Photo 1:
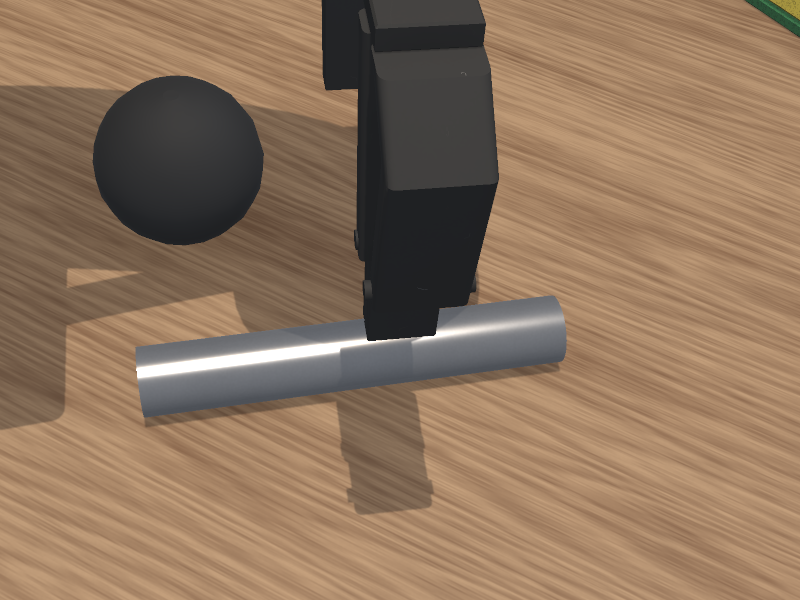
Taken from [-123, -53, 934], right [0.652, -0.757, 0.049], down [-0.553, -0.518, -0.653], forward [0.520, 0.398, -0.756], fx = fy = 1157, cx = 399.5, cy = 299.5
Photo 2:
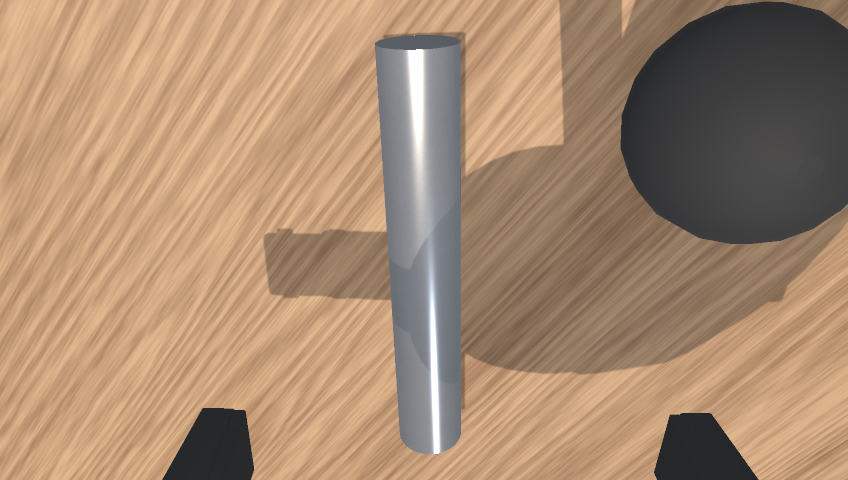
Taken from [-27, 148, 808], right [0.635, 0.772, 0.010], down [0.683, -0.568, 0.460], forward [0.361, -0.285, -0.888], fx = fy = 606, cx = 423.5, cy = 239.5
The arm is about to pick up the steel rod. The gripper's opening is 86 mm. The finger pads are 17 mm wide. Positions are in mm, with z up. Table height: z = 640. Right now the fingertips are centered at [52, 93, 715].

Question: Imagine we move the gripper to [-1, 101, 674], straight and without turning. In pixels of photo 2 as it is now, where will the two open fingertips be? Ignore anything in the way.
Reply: [149, 162] and [518, 169]

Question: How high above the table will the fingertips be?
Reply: 34 mm

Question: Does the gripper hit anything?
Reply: No

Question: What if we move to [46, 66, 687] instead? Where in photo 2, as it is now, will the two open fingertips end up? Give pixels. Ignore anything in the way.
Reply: [183, 395] and [516, 399]
